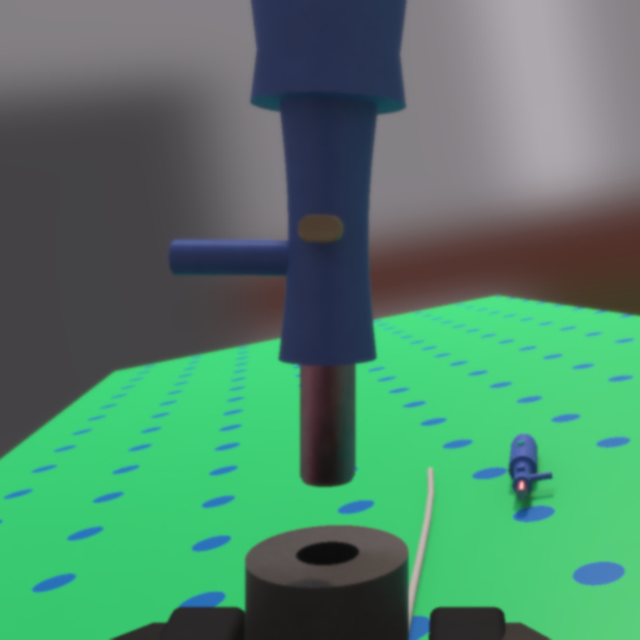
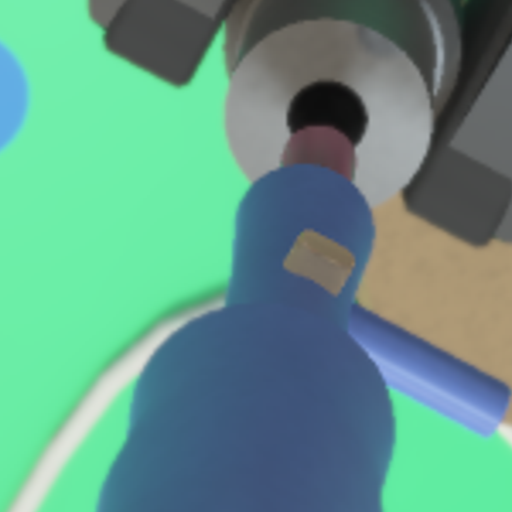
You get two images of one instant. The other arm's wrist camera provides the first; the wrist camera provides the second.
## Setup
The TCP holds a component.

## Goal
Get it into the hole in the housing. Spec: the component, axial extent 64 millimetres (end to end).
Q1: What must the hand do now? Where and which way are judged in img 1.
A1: It's lined up and straight, so guide it straight in.
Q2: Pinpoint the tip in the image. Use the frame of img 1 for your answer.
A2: [327, 479]
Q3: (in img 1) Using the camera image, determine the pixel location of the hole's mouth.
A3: [327, 553]
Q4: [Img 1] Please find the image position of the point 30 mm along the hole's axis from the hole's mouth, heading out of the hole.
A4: [327, 162]
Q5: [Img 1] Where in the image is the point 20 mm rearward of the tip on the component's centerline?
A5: [328, 218]
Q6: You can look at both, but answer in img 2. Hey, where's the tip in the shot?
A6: [319, 157]
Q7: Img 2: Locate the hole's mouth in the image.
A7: [327, 118]
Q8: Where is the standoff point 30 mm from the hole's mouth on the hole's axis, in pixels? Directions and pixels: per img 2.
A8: [275, 379]
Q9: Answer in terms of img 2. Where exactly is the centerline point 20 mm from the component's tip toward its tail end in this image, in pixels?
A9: [282, 330]
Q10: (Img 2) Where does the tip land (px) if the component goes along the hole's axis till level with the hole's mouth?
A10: [327, 118]
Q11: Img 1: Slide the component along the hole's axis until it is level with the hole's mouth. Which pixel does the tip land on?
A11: [327, 553]
